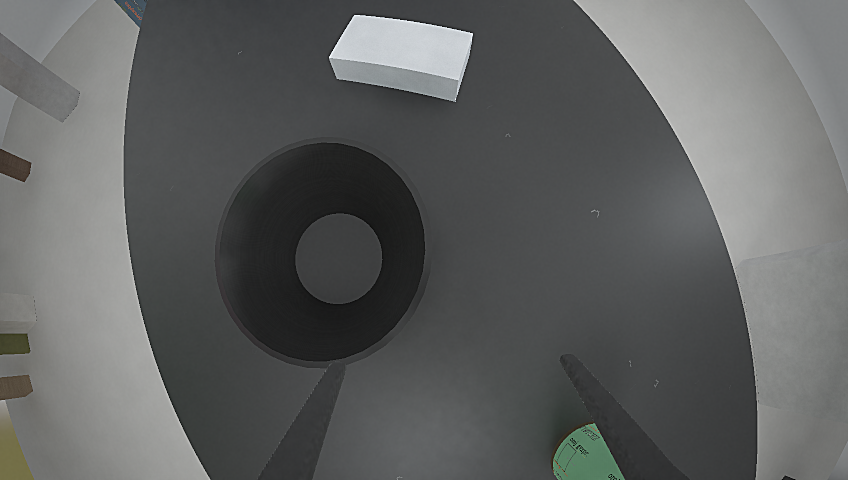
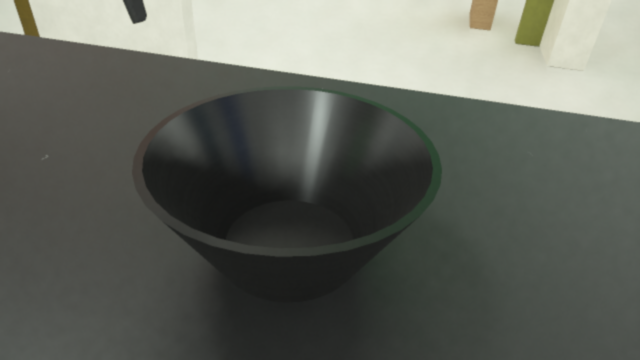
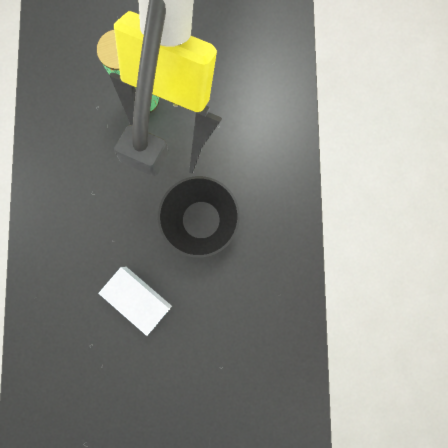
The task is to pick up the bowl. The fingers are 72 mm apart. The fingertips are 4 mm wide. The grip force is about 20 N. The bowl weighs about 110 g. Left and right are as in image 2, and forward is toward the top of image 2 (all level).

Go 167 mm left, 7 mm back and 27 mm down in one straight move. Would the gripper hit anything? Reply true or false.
true
